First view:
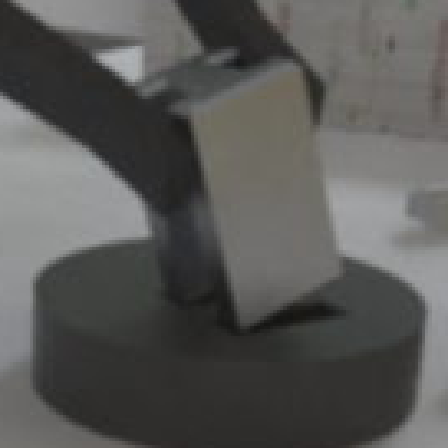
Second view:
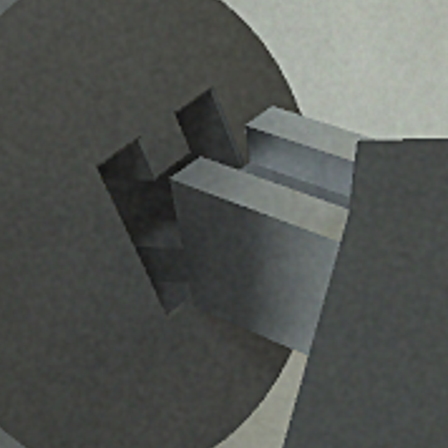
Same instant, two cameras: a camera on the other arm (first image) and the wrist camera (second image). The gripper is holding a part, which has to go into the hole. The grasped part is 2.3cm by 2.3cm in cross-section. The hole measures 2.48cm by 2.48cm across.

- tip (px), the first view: (254,290)
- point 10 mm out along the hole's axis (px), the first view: (256,251)
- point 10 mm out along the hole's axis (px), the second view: (240,201)
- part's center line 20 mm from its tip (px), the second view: (334,244)
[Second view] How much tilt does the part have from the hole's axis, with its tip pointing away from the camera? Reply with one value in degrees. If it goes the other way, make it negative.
-7
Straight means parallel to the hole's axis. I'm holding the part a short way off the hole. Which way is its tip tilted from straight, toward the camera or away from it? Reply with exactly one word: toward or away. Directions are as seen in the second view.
toward
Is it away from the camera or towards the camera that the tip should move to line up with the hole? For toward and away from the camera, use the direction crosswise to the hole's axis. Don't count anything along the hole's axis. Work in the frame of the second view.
towards
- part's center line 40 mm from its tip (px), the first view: (206,82)
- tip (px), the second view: (226,203)
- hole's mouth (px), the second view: (191,201)
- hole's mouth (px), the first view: (252,303)
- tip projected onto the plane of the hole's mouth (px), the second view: (209,203)
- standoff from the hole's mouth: 3.7 mm
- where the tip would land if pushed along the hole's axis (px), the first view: (253,309)
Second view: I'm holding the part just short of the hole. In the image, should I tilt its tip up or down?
Down
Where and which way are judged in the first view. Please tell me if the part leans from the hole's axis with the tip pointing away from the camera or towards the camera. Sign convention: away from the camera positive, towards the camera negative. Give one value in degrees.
10
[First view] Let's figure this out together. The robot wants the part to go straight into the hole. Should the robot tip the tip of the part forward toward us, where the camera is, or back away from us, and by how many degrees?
Forward toward us, 10 degrees.
